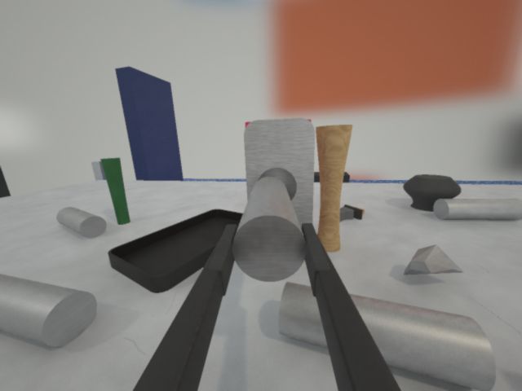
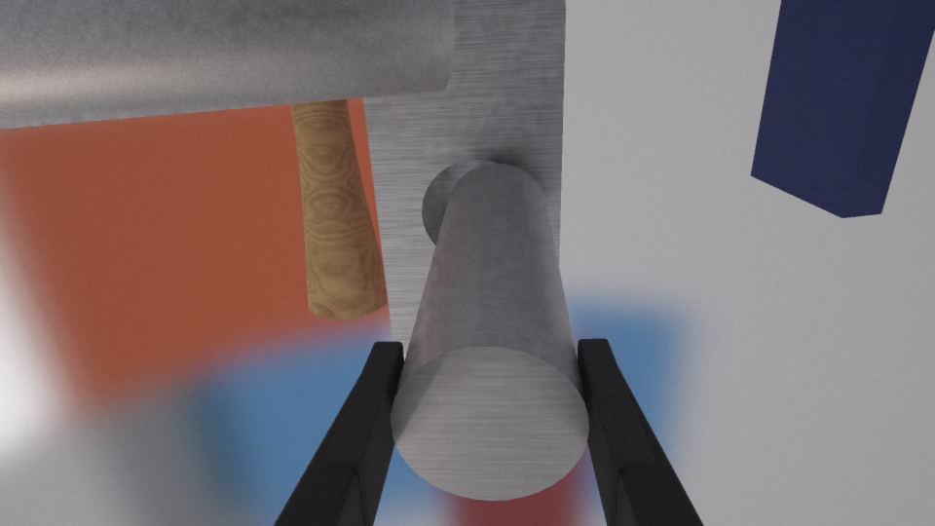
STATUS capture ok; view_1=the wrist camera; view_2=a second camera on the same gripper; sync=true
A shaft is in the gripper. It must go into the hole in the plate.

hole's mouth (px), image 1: [276, 187]
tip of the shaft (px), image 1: [269, 194]
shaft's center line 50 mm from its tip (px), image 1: [269, 212]
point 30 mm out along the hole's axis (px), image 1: [277, 195]
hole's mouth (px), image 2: [476, 214]
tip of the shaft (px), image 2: [496, 211]
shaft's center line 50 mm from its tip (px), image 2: [494, 286]
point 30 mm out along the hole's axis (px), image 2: [472, 251]
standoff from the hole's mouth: 8 mm
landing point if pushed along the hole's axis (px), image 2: [497, 202]
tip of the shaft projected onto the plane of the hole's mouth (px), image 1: [269, 191]
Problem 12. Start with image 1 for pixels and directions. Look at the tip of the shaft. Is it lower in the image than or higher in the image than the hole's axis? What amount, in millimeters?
lower, 4 mm
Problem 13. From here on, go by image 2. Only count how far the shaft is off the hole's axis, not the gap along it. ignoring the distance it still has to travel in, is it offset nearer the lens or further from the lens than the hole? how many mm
nearer the lens, 4 mm
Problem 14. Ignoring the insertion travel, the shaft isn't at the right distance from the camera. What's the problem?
It's too close to the camera.
